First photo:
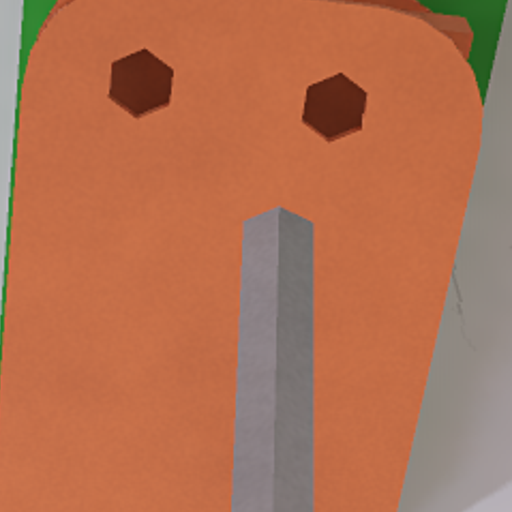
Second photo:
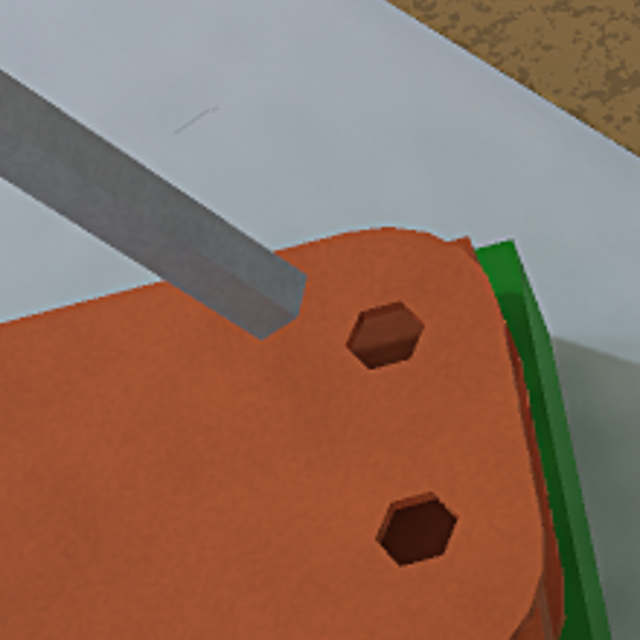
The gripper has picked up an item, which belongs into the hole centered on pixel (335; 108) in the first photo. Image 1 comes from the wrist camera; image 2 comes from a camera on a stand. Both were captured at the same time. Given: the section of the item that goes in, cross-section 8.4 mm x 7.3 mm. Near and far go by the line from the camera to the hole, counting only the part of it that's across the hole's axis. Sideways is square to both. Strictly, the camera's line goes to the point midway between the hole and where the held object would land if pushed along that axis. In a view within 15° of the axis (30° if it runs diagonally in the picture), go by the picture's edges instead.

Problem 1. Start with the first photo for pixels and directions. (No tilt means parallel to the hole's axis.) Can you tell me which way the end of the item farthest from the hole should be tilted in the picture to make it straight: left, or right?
Right
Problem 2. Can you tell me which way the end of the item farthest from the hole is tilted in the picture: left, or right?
Left
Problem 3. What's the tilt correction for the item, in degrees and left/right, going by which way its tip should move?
5° left
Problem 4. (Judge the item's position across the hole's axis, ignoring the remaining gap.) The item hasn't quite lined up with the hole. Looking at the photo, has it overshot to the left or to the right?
It has overshot to the left.
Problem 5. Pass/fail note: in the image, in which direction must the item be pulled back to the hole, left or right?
Right
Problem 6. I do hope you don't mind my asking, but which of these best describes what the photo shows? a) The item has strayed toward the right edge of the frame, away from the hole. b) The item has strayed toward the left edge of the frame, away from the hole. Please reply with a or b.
b
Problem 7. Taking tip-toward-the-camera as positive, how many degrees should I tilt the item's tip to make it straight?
-20 degrees
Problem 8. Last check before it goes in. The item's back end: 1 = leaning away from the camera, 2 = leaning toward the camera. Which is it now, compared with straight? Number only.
1
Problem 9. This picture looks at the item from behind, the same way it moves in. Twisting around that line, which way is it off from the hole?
Counterclockwise.
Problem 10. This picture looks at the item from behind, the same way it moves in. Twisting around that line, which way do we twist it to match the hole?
Clockwise.
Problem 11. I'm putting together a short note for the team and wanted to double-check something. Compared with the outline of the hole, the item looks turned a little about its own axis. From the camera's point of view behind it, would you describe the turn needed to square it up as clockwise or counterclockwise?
Clockwise
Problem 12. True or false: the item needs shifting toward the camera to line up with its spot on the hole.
True
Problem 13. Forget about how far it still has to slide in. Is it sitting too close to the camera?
No
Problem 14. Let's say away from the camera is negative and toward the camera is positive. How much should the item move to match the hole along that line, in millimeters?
+2 mm
